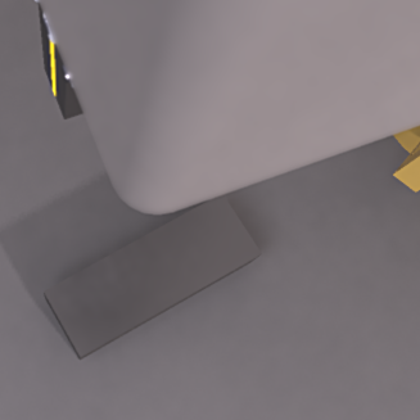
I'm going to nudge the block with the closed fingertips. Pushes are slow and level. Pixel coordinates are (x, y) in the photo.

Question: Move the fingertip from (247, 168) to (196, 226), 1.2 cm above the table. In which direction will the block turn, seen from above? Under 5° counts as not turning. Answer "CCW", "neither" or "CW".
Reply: neither
